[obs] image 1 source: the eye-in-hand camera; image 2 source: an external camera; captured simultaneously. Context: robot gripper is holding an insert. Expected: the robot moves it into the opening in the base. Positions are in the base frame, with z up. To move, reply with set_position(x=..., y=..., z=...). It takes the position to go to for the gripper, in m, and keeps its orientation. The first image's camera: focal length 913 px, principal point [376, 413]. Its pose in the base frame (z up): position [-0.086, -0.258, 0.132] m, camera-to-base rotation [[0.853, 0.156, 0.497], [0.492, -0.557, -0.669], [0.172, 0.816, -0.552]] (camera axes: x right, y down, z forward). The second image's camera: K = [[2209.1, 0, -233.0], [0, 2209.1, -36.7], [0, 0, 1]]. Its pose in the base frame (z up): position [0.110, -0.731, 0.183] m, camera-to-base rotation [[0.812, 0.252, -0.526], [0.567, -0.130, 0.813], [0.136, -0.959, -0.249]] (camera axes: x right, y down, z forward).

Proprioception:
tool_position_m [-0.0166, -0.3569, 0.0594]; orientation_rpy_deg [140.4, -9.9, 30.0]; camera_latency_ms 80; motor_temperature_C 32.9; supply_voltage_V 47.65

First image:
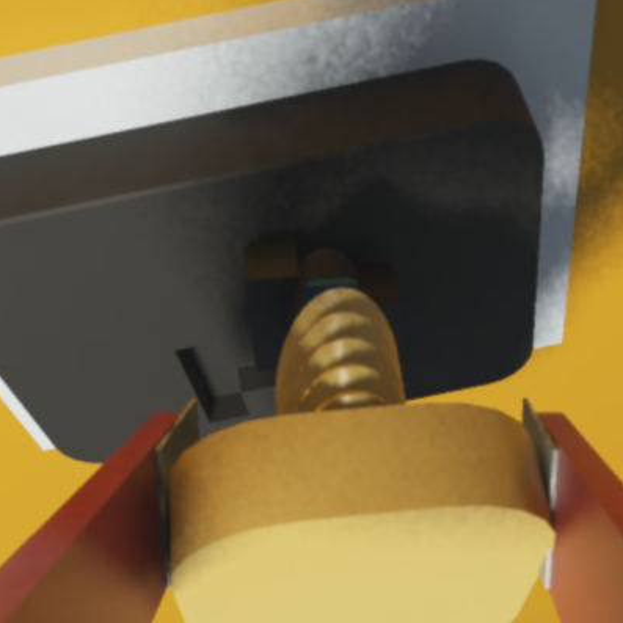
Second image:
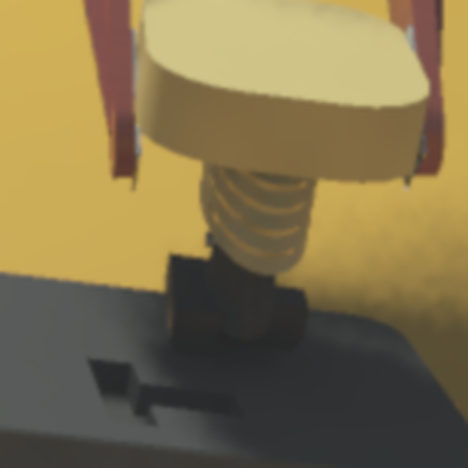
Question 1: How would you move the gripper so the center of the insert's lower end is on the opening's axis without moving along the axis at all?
set_position(x=-0.0148, y=-0.3878, z=0.0594)
